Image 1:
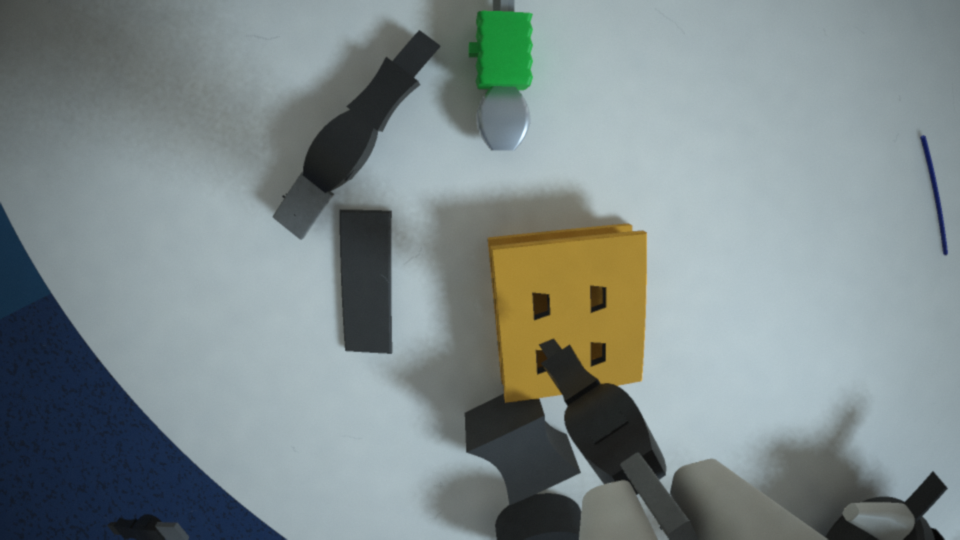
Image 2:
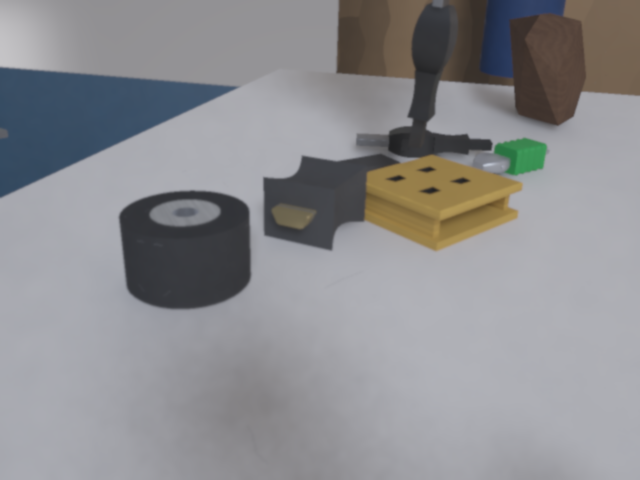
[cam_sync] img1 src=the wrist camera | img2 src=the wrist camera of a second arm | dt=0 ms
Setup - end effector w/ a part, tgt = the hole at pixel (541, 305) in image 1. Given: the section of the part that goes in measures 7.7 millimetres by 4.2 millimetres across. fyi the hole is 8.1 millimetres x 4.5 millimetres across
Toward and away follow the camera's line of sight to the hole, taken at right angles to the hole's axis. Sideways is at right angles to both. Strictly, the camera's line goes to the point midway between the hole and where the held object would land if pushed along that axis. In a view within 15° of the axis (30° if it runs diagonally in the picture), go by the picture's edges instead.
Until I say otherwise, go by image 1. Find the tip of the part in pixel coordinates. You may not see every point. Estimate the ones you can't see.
[551, 350]

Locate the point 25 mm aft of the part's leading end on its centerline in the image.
[586, 399]

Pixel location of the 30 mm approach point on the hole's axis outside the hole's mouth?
[567, 354]

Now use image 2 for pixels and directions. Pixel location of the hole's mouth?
[427, 169]

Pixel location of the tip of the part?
[416, 145]

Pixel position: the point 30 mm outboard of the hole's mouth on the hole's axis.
[434, 92]

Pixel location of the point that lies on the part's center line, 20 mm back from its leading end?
[425, 92]

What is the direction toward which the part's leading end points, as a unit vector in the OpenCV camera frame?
[-0.09, 0.88, 0.46]

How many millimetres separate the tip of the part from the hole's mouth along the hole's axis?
11 mm

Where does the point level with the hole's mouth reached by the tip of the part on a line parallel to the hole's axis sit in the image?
[413, 173]

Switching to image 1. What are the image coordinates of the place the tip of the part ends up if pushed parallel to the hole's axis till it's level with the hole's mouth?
[543, 332]

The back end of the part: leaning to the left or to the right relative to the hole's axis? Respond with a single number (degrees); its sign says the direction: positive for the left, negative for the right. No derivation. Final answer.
-5

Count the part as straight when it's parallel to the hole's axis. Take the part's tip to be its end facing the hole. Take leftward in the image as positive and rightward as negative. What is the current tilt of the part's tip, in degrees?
5°

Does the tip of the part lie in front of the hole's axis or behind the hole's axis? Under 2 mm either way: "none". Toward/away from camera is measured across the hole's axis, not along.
Behind

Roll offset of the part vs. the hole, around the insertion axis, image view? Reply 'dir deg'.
ccw 27

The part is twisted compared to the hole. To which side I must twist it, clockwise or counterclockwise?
Clockwise
